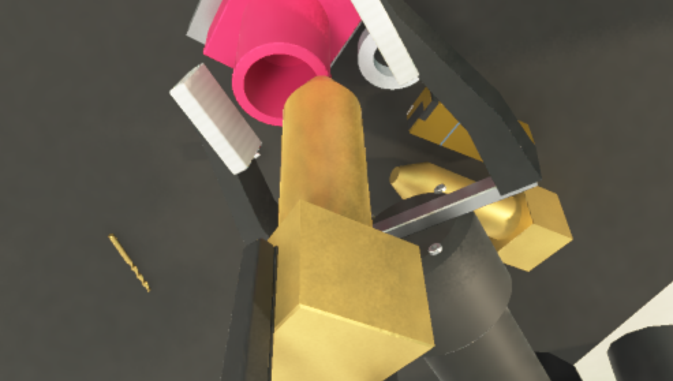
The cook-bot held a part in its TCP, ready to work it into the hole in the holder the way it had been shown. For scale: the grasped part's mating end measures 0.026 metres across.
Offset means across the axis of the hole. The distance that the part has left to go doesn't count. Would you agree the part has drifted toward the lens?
Yes

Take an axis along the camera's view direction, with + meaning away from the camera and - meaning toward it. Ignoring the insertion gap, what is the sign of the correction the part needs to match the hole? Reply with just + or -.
+

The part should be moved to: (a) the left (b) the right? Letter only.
a
